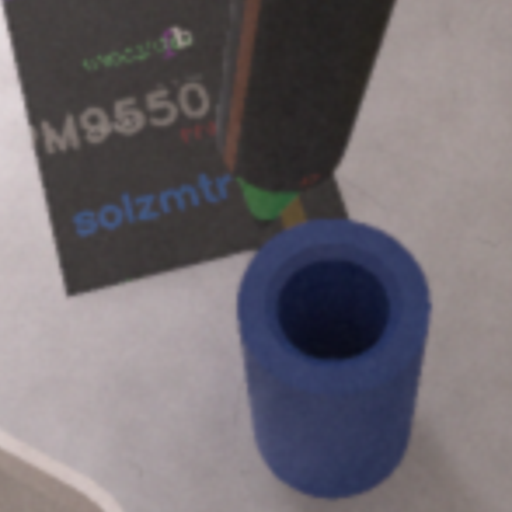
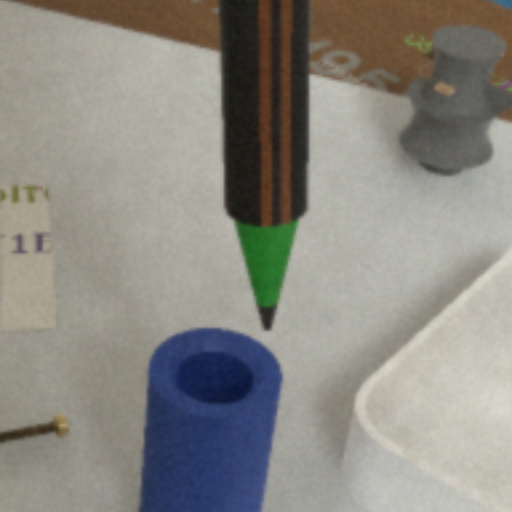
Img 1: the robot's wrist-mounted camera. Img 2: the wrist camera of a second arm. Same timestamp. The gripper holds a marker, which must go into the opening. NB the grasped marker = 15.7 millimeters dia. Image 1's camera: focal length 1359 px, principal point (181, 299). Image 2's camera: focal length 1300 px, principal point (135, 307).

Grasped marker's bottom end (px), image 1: (261, 223)
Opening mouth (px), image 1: (333, 304)
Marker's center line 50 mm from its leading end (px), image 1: (303, 37)
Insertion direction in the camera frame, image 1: [0.10, 0.42, 0.90]
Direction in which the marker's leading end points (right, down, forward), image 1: [-0.03, 0.33, 0.94]
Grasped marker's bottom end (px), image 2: (267, 329)
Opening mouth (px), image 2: (215, 371)
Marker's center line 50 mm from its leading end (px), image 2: (265, 98)
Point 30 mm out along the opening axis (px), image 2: (227, 259)
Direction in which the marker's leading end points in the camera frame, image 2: [0.06, 0.84, 0.54]
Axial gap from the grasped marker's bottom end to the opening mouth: 17.7 mm
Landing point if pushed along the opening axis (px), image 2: (258, 392)
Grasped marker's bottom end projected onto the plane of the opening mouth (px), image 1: (266, 279)

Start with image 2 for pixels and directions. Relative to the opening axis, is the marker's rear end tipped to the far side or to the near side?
Far side

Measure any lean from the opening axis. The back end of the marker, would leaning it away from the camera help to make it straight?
No

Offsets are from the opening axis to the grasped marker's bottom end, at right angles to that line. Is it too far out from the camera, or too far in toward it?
Too far in toward the camera, 4.9 mm.

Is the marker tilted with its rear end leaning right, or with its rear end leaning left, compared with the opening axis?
Left

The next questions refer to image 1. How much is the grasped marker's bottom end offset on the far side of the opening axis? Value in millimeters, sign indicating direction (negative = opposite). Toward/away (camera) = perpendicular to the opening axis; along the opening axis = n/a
4.5

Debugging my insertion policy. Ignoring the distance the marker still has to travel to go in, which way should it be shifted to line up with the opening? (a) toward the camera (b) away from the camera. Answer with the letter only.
a
